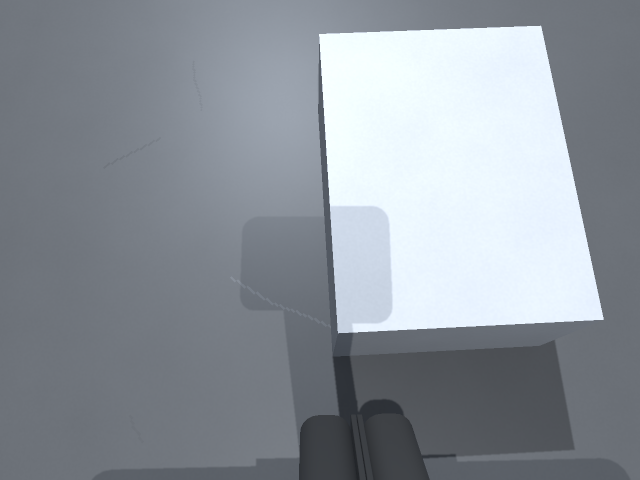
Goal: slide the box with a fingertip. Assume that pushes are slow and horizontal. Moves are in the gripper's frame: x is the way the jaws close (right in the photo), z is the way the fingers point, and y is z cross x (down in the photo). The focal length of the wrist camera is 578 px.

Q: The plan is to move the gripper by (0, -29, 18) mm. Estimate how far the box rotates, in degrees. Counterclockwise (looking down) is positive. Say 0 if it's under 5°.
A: -8
